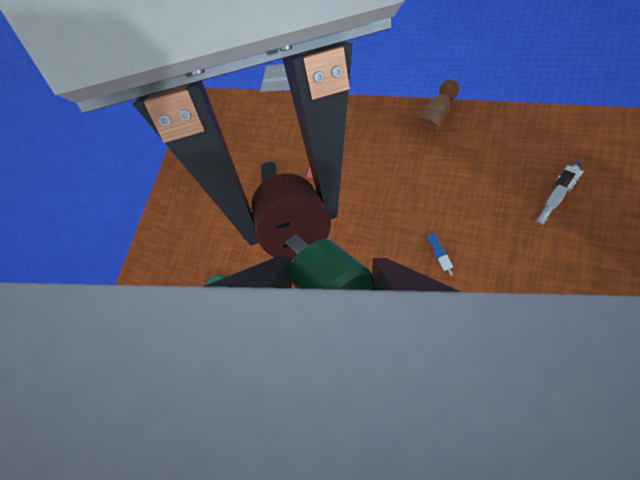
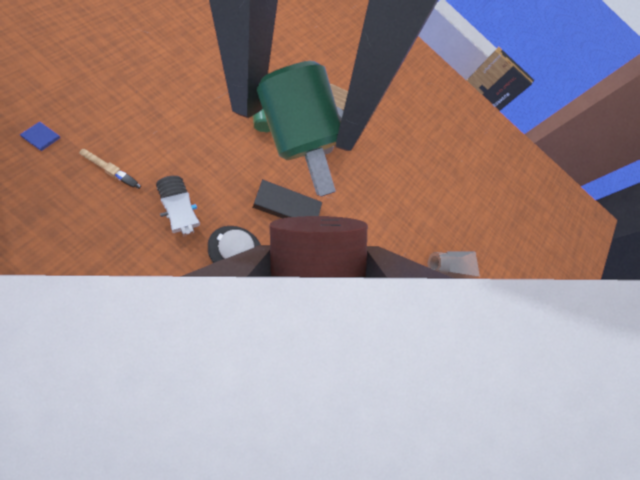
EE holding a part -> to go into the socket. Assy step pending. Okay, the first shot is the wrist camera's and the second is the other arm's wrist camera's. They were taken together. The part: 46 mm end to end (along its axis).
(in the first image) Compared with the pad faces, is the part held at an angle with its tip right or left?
left
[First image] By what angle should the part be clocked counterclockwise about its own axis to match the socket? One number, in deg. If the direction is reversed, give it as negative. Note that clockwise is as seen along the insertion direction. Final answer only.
-6
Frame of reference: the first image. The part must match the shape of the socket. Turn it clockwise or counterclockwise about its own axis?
clockwise
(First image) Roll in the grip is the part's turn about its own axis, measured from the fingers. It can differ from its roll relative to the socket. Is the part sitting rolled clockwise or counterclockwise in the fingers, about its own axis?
counterclockwise
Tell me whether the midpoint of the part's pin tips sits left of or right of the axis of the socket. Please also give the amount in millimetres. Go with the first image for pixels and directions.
right, 1.9 mm
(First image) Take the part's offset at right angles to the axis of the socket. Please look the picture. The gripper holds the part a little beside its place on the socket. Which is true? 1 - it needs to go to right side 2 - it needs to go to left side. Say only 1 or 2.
2
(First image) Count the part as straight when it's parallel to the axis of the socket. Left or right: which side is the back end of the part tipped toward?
Right
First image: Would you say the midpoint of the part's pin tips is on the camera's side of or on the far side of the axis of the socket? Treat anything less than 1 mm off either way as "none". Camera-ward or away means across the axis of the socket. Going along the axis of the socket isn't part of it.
none
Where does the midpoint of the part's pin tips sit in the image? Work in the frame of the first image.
x=295, y=247
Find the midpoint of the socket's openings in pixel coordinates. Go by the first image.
x=287, y=235
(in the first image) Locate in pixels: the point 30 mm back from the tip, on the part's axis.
x=329, y=279
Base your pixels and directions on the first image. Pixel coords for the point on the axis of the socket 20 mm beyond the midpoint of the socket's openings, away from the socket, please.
x=294, y=258
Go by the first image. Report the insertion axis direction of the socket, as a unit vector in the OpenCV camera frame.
[-0.26, -0.55, 0.79]
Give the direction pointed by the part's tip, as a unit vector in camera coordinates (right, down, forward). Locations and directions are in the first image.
[-0.54, -0.45, 0.71]
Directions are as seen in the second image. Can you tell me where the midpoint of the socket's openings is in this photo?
x=330, y=222
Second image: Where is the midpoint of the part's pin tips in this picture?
x=326, y=194
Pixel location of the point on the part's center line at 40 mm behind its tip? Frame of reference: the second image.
x=294, y=92
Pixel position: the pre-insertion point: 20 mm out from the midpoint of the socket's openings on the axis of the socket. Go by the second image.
x=331, y=171
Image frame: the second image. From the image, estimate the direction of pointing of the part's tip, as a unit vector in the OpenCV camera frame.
[0.30, 0.94, 0.18]
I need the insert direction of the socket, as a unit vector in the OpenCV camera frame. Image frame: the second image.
[-0.01, 0.98, 0.21]
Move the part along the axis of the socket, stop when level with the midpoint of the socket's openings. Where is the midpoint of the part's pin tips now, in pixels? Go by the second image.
x=325, y=222
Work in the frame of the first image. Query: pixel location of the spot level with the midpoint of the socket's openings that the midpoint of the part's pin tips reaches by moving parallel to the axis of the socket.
x=290, y=235
